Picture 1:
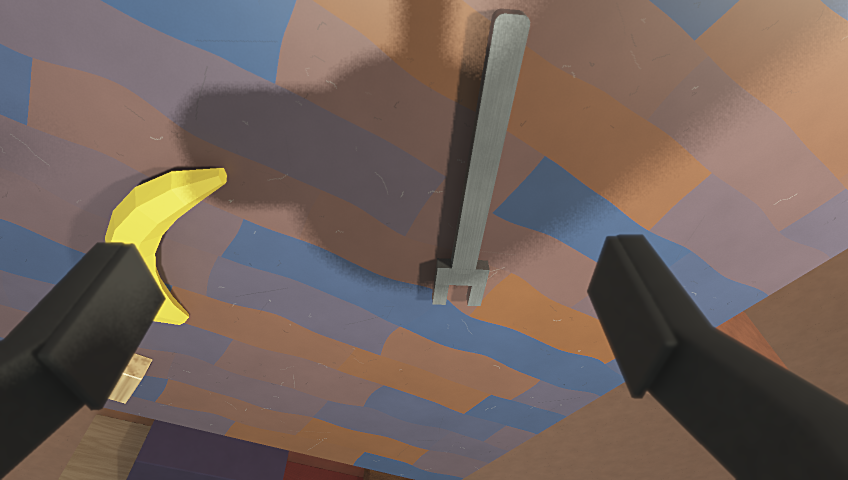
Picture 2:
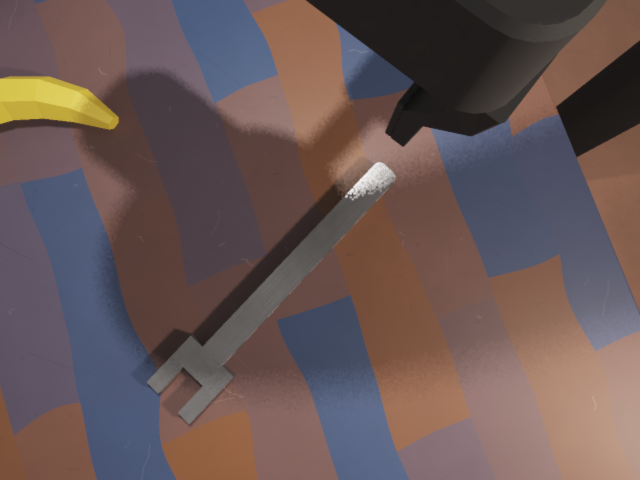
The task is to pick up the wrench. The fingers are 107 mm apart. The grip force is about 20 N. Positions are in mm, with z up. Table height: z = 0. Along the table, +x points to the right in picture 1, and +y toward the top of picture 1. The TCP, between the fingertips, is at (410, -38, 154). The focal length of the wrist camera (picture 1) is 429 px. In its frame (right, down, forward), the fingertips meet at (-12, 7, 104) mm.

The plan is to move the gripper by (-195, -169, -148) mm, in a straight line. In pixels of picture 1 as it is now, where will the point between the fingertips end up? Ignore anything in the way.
(144, 296)

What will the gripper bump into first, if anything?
Nothing

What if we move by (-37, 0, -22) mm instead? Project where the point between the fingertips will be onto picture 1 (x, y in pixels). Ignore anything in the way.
(246, 216)

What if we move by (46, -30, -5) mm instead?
(538, 327)

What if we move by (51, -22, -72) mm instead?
(516, 182)

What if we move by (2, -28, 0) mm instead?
(389, 338)

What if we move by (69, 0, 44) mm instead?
(772, 445)

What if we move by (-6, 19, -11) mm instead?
(345, 175)

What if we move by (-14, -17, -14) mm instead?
(334, 277)
